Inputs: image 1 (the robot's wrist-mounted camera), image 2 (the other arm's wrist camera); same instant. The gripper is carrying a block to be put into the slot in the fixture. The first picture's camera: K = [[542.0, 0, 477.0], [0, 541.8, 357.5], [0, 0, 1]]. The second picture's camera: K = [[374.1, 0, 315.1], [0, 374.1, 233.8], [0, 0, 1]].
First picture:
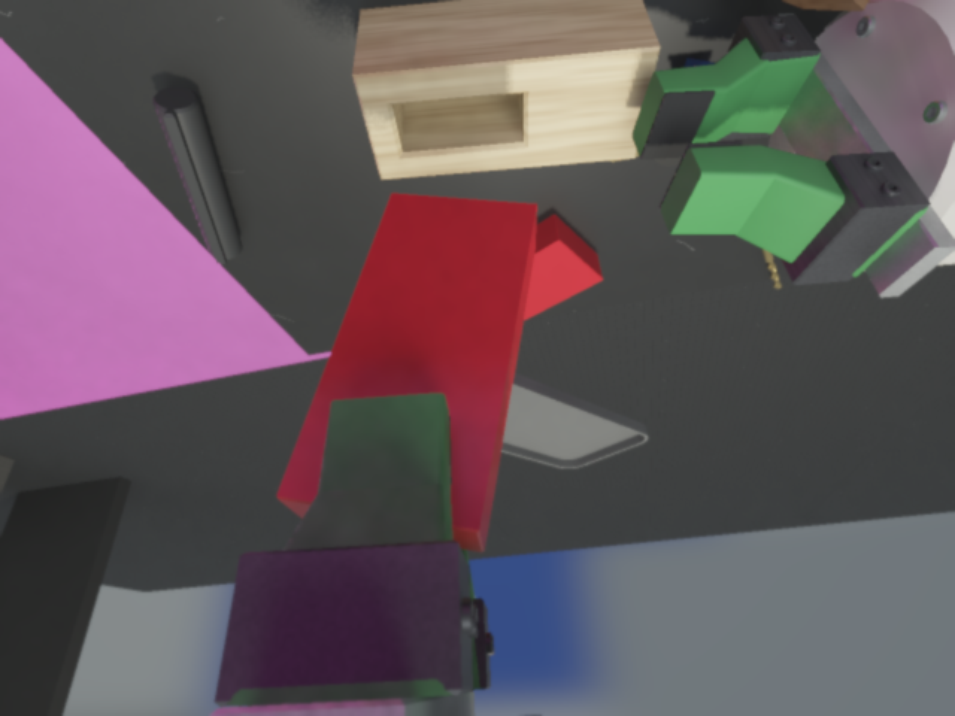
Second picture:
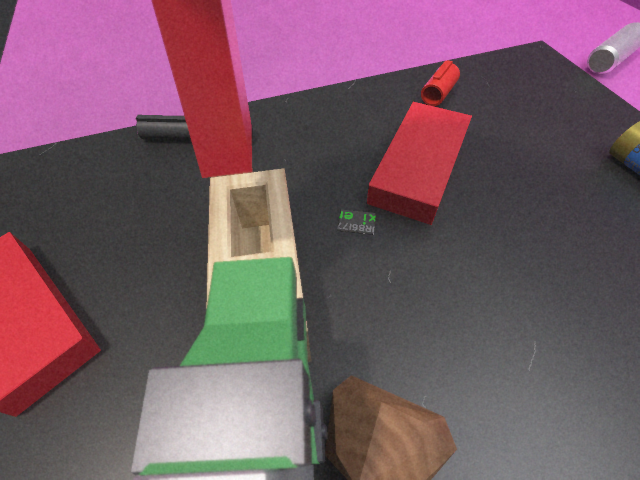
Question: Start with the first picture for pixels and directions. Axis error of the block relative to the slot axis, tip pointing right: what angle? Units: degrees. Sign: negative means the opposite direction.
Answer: 13

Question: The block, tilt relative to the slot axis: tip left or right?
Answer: right

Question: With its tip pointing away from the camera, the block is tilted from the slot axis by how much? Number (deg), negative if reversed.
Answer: 0

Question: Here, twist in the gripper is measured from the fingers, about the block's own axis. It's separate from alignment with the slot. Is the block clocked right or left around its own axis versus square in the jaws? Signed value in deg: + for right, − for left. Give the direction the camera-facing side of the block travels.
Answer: 0

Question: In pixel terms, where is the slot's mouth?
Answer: (460, 126)

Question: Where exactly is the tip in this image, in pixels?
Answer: (465, 220)

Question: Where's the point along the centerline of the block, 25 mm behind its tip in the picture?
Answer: (446, 290)

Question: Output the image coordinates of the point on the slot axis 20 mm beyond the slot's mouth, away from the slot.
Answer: (462, 169)

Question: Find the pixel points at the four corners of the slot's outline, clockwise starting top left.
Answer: (391, 107), (524, 95), (523, 144), (402, 155)

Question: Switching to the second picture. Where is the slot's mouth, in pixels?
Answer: (248, 216)

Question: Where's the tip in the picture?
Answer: (229, 148)

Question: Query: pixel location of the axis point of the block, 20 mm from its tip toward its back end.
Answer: (217, 94)

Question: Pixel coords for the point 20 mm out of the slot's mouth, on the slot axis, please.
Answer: (240, 186)

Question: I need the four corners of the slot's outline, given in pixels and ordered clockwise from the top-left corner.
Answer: (229, 187), (264, 183), (271, 249), (230, 255)

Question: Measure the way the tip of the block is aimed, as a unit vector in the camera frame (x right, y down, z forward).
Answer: [0.05, 0.75, 0.66]

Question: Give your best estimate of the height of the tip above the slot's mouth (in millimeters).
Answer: 40.9

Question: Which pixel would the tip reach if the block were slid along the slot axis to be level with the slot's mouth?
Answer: (248, 217)

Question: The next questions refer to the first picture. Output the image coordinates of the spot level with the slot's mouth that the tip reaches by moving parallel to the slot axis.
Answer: (461, 126)
